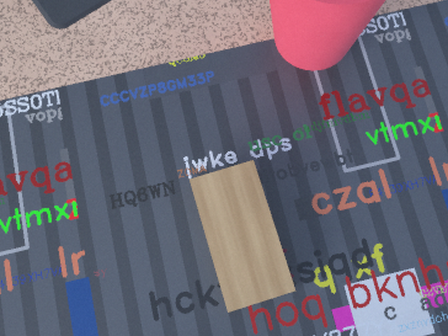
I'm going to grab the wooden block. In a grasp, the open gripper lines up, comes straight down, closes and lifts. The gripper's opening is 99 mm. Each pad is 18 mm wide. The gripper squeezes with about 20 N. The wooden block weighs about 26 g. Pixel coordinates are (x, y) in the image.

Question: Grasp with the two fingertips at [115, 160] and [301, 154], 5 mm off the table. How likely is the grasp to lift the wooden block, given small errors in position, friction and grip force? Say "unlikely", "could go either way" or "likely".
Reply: unlikely
